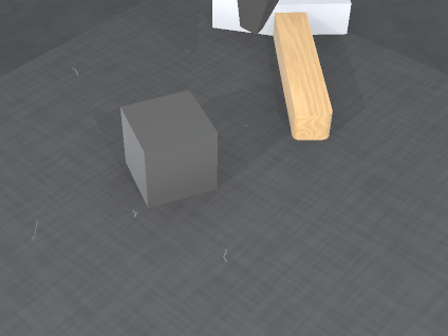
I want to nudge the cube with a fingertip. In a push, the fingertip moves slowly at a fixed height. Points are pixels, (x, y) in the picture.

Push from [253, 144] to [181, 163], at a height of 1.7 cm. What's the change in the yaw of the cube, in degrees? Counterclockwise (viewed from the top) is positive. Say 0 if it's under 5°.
-36
